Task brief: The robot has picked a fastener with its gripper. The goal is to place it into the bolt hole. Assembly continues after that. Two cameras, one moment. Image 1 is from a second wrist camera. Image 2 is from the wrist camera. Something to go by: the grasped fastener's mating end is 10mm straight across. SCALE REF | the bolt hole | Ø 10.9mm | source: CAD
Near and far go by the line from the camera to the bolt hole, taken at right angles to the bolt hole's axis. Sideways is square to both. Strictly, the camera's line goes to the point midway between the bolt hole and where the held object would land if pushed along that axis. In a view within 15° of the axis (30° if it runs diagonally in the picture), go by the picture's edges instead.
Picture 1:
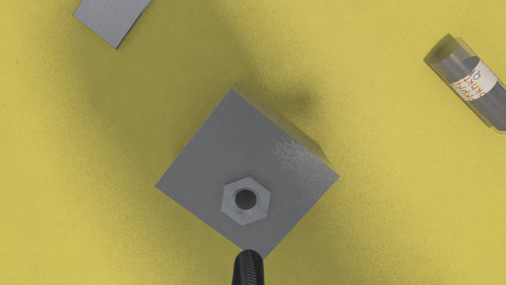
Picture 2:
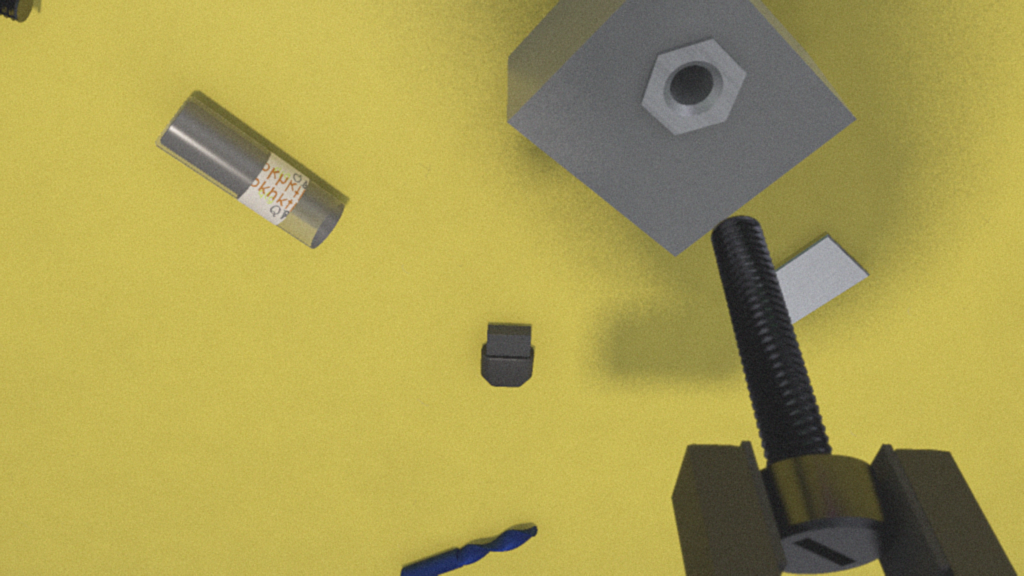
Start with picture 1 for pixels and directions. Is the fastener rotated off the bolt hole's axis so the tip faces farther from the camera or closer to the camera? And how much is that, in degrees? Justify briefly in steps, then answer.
If it were straight, the fastener would be seen about 33° from end-on
It's seen about 24° from end-on
Its back end leans 33 - 24 = 9° closer to the camera, so its tip points farther from the camera
Answer: farther, 9°
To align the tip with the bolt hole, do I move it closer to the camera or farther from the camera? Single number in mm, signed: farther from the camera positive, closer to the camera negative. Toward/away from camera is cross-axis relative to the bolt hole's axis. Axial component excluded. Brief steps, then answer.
Picture 1: tip at [248, 262], bolt hole at [245, 201]
Picture 2: tip at [735, 232], bolt hole at [693, 89]
Let g be the gap along the axis, d the offset away from picture 1's camera, and s the offset to the right in picture 1
s ≈ 1.8 mm
In picture 1 it looks 20.3 mm out along the axis: 0.4 g + 0.92 d - 0.01 s = 20.3
In picture 2 it looks 28.3 mm out along the axis: 0.48 g - 0.74 d - 0.47 s = 28.3
Solving: g = 56.7 mm, d = -2.6 mm
Answer: 2.6
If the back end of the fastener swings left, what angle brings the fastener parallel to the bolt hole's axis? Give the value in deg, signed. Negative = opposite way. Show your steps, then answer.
Tip at [248, 262]
10 mm back along its center line: [248, 276]
If it were straight, that would be at [248, 281]
The difference has a component of 0.3 px left
At about 3.23 px/mm, that's 0.3 / 3.23 = 0.1 mm
Its back end leans asin(0.1 / 10) = 1° that way, so its tip points right
Answer: -1
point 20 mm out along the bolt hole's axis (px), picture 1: [245, 220]
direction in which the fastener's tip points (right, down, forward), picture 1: [0.00, -0.11, 0.99]
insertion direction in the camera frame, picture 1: [-0.01, -0.25, 0.97]
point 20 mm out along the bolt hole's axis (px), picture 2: [709, 128]
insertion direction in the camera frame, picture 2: [0.00, -0.65, 0.76]
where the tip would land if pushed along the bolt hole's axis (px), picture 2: [683, 98]
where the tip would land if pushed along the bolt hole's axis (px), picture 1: [249, 196]
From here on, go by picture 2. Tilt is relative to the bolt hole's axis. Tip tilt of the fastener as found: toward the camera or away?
As found, the tip is tilted 7° toward the camera.
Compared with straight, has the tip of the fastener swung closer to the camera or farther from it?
closer
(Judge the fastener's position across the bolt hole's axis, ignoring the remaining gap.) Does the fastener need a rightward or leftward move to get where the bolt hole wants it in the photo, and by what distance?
Rightward, 2.8 mm
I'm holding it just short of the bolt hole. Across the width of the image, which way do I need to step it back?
To the right.
